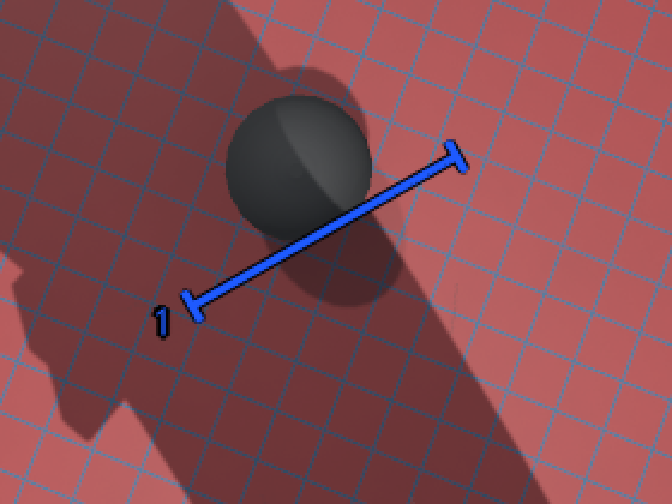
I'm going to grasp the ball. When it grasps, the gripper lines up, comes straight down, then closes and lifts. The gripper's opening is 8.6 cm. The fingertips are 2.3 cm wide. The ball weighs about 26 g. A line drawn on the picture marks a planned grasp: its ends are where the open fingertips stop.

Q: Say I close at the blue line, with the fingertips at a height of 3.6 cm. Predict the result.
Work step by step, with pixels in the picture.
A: Open fingertips: (192, 306) and (456, 156)
Way in: clear.
The fingers overlap it by 0.6 cm from their tips.
They meet a corner or a slope.
That's too steep for friction to hold.
Answer: It slips out of the fingers as they lift.
